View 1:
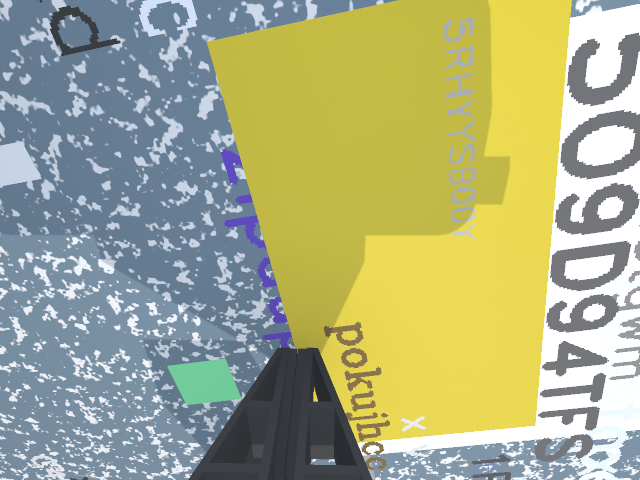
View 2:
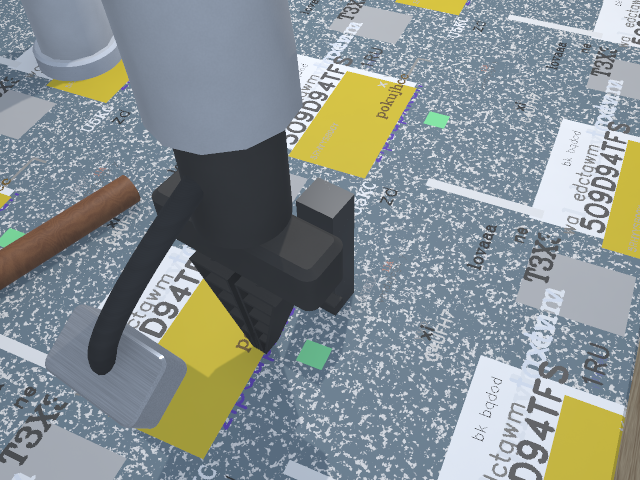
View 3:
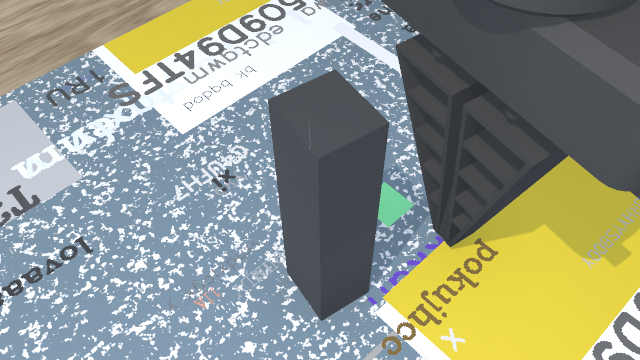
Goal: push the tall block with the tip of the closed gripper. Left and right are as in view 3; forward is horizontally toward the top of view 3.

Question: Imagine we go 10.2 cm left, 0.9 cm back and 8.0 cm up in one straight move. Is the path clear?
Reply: No.
